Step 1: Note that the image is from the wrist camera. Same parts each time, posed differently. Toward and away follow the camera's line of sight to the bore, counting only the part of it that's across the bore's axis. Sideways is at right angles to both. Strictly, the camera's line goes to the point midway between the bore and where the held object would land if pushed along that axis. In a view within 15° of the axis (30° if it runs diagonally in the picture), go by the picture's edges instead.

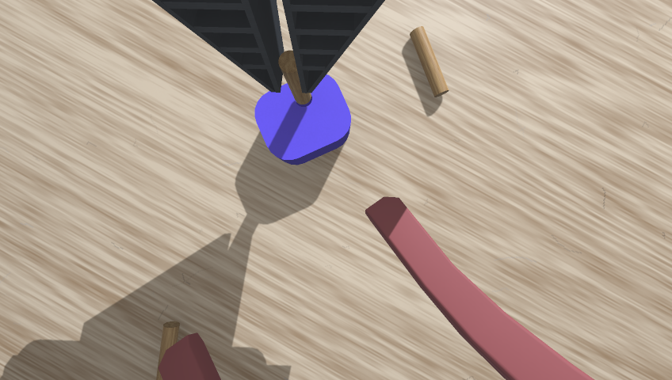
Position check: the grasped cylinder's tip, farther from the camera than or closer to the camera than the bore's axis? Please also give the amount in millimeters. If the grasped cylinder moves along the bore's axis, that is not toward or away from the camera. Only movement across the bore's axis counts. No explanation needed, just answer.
0.0 mm

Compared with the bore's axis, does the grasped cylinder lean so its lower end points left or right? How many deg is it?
0°

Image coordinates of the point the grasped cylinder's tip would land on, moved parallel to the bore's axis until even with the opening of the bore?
[303, 98]

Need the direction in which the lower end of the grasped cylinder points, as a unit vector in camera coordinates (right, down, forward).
[0.01, 0.02, 1.00]

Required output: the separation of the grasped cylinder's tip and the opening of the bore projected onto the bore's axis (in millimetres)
3.1 mm

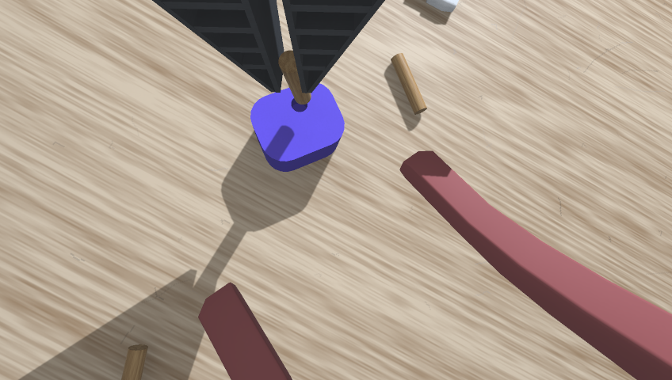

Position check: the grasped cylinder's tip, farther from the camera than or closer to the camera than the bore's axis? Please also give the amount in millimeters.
closer, 0.5 mm

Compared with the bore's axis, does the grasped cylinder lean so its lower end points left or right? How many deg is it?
right, 8°

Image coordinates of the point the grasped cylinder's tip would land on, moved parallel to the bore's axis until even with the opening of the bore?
[302, 105]

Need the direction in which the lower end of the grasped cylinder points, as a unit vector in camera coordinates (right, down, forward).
[0.01, 0.02, 1.00]

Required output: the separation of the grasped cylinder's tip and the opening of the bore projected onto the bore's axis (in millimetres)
9.3 mm

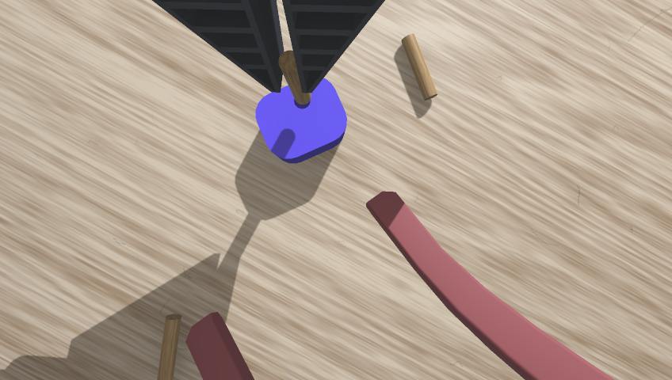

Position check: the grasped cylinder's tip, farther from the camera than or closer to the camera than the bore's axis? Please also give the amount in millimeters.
closer, 1.7 mm

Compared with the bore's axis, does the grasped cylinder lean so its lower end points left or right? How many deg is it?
right, 2°

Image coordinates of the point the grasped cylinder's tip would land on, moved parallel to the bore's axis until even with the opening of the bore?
[304, 103]

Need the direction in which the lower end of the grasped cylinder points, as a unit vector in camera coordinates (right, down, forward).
[0.01, 0.02, 1.00]

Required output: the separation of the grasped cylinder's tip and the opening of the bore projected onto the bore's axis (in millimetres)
10.9 mm
